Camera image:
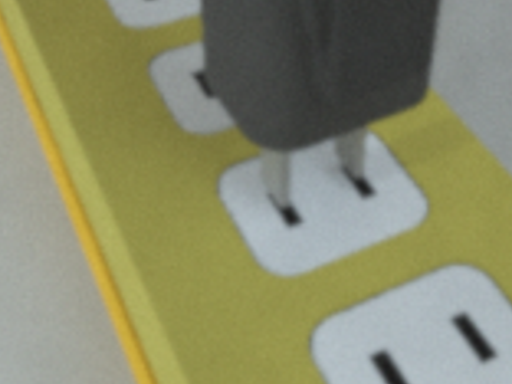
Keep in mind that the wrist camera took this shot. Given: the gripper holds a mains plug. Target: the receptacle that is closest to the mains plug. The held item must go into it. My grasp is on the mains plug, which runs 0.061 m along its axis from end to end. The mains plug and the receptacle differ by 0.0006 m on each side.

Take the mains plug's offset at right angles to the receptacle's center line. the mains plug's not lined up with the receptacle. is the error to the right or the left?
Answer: to the left
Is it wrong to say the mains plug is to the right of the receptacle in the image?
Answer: Yes
